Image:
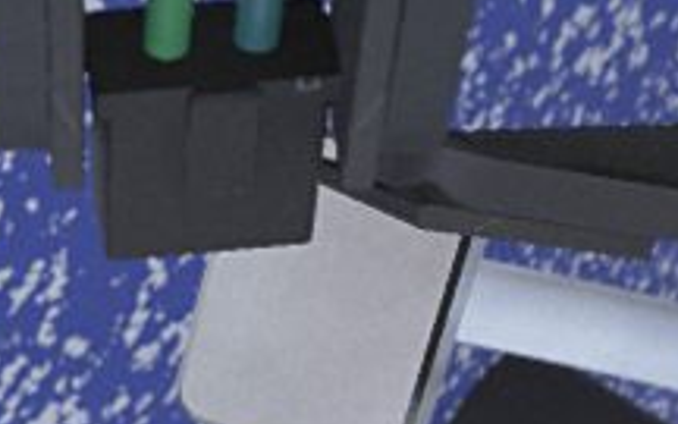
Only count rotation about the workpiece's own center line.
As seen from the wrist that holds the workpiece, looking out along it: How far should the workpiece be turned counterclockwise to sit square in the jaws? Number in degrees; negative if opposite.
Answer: -7
